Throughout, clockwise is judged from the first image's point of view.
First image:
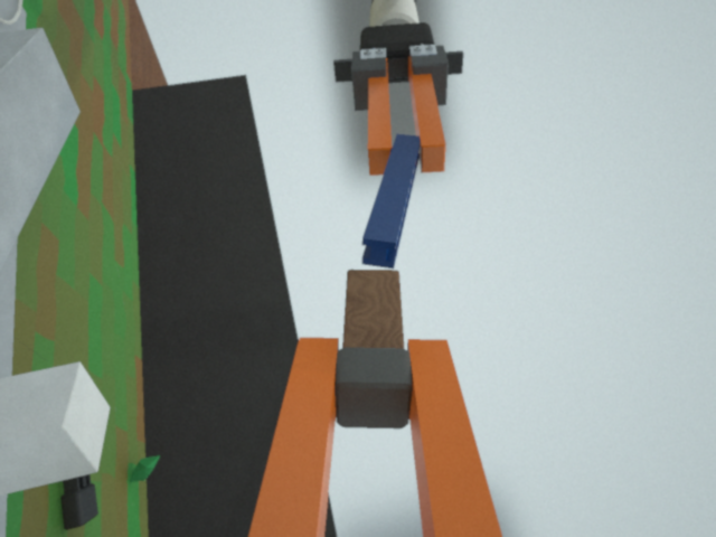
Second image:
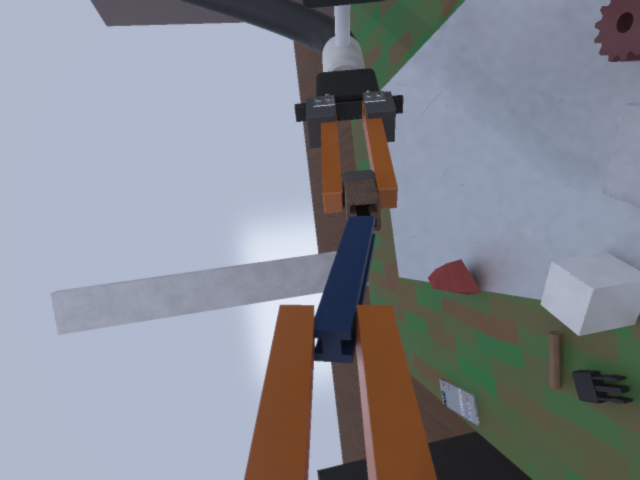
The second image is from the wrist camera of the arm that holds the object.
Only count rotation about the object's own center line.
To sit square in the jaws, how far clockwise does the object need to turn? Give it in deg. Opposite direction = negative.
-5
